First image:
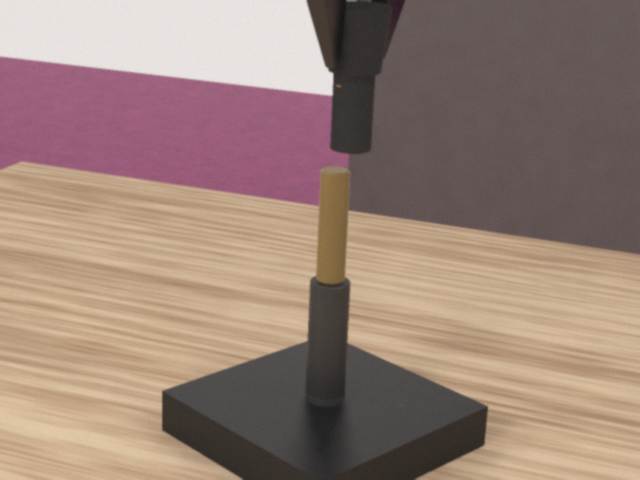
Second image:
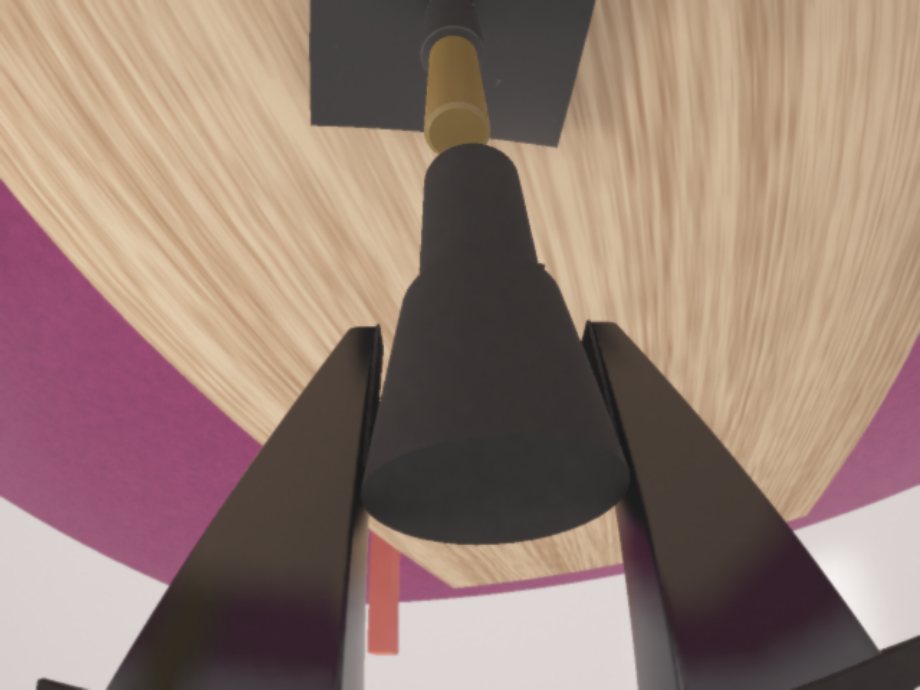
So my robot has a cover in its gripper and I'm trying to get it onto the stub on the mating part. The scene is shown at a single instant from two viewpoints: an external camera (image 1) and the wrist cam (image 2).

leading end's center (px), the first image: (350, 148)
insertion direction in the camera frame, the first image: [-0.04, 0.95, 0.32]
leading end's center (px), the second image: (471, 184)
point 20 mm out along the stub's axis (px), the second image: (460, 179)
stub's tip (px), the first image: (335, 169)
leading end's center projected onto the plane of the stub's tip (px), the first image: (349, 171)
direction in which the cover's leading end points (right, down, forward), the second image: [-0.03, -0.76, 0.65]
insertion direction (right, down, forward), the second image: [-0.03, -0.76, 0.65]

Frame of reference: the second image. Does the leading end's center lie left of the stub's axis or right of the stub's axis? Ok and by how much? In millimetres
right, 2 mm
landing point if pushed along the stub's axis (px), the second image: (469, 158)
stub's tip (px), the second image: (457, 133)
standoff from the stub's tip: 11 mm

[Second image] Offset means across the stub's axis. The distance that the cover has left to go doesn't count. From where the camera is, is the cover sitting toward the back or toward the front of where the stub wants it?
back

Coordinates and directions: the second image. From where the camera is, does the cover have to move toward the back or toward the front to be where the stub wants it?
front
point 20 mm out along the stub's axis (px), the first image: (337, 129)
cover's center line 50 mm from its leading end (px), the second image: (487, 378)
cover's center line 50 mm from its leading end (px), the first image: (355, 45)
